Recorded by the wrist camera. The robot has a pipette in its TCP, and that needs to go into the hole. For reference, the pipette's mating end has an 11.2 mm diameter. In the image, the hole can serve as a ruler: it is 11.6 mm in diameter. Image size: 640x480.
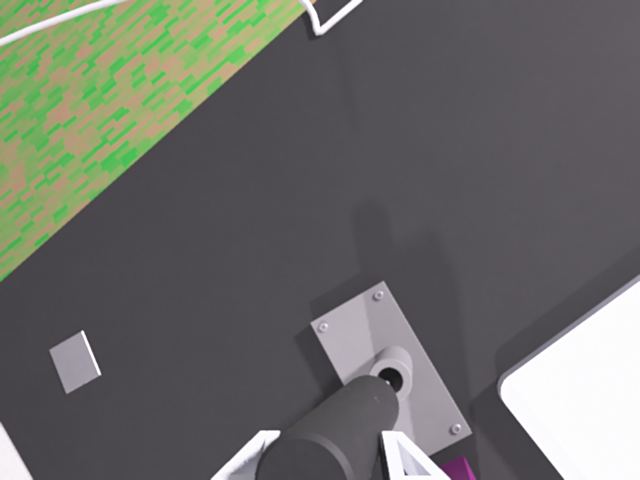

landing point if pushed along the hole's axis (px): [389, 372]
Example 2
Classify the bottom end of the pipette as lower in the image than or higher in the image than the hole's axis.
higher
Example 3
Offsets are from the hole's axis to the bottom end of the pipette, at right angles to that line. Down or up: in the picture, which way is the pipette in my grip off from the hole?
up
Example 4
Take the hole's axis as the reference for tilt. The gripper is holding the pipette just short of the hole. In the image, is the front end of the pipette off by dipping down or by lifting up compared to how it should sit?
down
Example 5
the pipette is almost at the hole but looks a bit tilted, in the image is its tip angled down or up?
its tip is angled down.
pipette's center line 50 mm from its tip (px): [362, 414]
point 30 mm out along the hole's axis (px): [385, 396]
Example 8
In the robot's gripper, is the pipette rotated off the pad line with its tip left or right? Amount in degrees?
right, 14°
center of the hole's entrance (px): [389, 380]
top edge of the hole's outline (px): [389, 367]
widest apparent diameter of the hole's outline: 28 px
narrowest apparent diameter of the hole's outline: 26 px
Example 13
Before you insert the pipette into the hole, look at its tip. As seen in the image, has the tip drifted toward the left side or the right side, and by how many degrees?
The right side, 4 degrees
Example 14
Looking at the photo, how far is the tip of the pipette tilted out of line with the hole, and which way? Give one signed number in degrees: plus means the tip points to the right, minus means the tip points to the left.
4°
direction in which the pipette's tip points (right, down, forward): [0.26, 0.14, 0.95]
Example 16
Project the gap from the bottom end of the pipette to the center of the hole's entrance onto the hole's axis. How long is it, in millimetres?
Unclear from nearly end-on: about 16 to 39 mm. A side view would help.
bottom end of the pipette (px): [386, 384]
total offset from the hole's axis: 3.5 mm
